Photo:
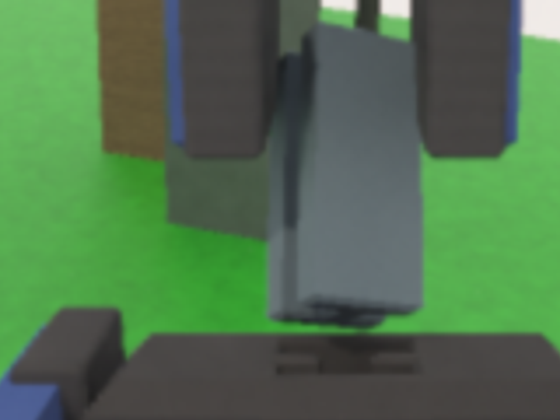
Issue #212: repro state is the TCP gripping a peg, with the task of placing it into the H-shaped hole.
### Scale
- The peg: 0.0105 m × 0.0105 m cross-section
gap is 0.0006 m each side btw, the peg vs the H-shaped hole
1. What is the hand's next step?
Tilt the peg's back end 24° toward the camera, pivoting on its leading end. Roll it 26° clockwise, as seen from its back end. Move the peg 0.3 cm toward the camera. Then guide it straight in.
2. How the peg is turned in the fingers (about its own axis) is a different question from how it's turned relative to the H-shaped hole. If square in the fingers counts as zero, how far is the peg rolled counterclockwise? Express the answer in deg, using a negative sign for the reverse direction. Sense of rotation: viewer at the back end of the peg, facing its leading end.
+26
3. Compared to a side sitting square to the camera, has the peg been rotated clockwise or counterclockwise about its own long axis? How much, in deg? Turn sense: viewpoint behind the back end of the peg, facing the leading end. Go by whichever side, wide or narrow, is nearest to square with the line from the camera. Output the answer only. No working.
counterclockwise, 26°
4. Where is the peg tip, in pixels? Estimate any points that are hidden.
(343, 317)
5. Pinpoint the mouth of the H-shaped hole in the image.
(345, 355)
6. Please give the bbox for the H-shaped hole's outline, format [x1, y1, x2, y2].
[275, 339, 415, 373]
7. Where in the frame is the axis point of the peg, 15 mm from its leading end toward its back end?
(343, 157)
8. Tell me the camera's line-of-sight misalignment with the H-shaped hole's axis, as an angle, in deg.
76°
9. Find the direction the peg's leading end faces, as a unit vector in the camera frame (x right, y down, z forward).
[0.00, 0.98, -0.18]
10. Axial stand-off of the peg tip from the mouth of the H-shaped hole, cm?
0.3 cm
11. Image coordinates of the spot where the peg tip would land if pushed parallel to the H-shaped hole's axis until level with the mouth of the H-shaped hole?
(343, 347)
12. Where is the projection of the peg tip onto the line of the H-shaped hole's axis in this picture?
(345, 324)
